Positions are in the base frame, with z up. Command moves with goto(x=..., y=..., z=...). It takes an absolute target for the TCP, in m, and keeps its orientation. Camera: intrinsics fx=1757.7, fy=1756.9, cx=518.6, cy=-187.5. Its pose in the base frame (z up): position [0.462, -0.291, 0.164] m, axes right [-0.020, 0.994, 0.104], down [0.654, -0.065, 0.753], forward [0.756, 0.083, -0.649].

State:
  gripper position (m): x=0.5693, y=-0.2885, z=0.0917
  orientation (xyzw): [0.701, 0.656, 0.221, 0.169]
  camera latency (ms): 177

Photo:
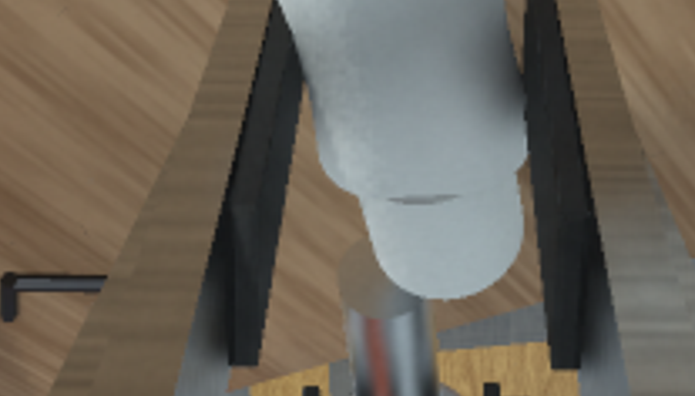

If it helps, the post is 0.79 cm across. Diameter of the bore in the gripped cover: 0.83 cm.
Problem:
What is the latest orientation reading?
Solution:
[0.701, 0.656, 0.221, 0.169]
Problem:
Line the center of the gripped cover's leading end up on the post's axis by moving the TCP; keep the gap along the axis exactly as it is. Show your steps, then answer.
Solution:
Now at x=0.5693, y=-0.2885, z=0.0917
Move by x=0.0001, y=-0.0054, z=-0.0004
x: 0.5693 + 0.0001 = 0.5694
y: -0.2885 - 0.0054 = -0.2939
z: 0.0917 - 0.0004 = 0.0913
Final answer: goto(x=0.5694, y=-0.2939, z=0.0913)
